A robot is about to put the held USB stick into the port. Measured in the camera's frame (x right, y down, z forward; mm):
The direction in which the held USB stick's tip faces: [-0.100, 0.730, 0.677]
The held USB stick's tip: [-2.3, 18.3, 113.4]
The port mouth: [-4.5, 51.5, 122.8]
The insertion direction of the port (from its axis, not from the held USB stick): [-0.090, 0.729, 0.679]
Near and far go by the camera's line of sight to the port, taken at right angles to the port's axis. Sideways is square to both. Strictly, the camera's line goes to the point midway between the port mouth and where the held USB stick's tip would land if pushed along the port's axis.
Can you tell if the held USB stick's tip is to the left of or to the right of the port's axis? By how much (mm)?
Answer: 2.1 mm left
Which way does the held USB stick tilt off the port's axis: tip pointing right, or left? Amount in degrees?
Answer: 1° left
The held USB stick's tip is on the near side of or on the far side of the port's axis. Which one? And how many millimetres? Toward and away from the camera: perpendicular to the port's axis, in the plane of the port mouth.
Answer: 15.6 mm to the far side
